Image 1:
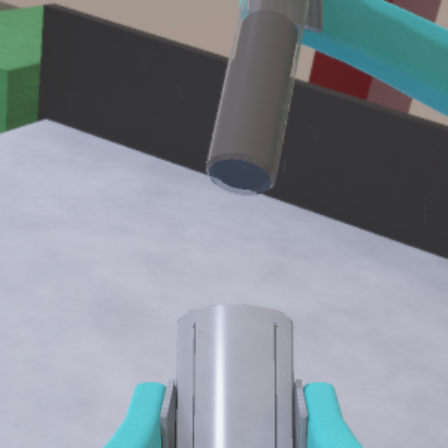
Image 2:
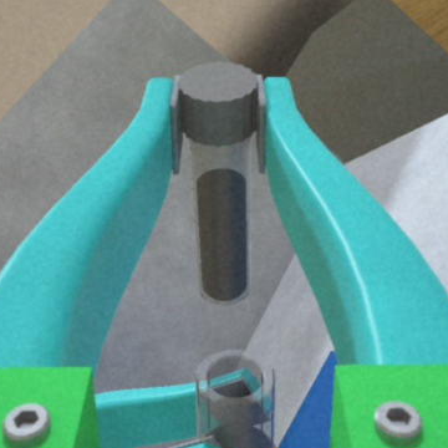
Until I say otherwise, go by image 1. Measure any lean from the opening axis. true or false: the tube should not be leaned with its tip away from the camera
false
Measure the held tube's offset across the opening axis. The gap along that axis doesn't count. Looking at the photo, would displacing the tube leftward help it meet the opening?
Yes
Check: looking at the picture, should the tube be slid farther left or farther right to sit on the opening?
Farther left
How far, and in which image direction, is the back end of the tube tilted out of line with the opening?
10° to the right
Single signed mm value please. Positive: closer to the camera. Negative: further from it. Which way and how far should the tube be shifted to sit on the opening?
-3
